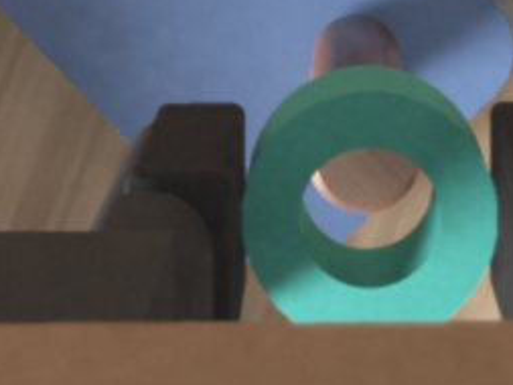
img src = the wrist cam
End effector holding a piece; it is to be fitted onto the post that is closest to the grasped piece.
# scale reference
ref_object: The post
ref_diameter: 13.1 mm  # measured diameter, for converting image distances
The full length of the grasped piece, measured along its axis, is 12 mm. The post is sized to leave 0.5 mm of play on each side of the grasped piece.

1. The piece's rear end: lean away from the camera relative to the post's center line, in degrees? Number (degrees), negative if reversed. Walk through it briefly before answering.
If it were straight, the piece would be seen about 17° from end-on
It's seen about 17° from end-on
Its rear end leans 17 - 17 = 0°
So: 0
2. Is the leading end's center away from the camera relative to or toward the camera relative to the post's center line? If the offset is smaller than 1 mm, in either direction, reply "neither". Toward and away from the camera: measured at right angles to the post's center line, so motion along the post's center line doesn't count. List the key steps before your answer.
Leading end at [366, 183], post at [364, 158]
Gap along the axis ≈ 8.2 mm
Pushed straight on, it lands at [364, 161]
Its miss has a component of 2.9 px away from the camera
Scale that way ≈ 8.74 px/mm
Offset = 2.9 / 8.74 = 0.3 mm
So: neither
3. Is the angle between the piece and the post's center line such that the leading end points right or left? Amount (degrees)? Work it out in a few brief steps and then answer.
Leading end at [366, 183]
10 mm back along its center line: [369, 213]
If it were straight, that would be at [369, 213]
The difference has a component of 0.0 px left
At about 9.85 px/mm, that's 0.0 / 9.85 = 0.0 mm
Its rear end leans asin(0.0 / 10) = 0° that way
So: 0 deg
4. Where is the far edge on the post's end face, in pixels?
[368, 206]
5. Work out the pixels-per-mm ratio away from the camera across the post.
8.7
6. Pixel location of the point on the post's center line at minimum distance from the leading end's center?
[366, 180]
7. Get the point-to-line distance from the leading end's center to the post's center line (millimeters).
0.3 mm
